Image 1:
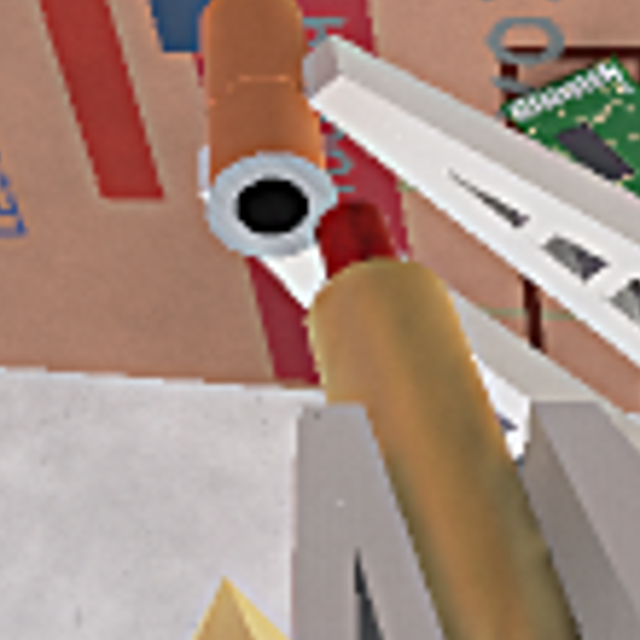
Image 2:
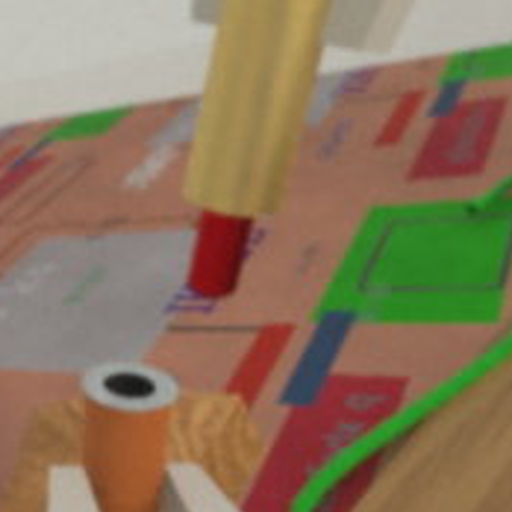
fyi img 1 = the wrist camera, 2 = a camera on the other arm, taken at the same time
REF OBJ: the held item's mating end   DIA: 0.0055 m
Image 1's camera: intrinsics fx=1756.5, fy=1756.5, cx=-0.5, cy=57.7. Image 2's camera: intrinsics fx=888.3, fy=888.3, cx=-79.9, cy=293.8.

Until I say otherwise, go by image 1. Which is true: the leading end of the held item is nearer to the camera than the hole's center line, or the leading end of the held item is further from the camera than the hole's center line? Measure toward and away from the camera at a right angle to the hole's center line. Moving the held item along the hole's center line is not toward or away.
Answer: Nearer
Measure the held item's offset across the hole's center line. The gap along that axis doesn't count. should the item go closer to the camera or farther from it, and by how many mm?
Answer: farther from the camera, 6.2 mm
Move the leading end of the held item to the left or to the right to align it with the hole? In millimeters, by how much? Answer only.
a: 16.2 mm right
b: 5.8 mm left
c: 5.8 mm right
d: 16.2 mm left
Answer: b
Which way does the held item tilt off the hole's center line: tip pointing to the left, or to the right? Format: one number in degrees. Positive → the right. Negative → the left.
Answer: -5
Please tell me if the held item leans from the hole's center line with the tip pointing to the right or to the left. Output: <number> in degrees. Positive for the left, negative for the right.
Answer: 5
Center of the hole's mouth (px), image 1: (271, 206)
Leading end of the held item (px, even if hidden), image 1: (348, 223)
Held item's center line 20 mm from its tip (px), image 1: (407, 403)
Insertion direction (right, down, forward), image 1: [0.06, -0.54, 0.84]
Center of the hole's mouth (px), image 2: (129, 385)
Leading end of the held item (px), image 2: (209, 291)
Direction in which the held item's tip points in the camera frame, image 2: [-0.06, 0.89, 0.45]
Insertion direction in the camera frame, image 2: [0.01, 0.91, 0.41]
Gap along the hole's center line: 11.2 mm
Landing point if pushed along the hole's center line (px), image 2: (198, 379)
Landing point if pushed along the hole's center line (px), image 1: (334, 137)
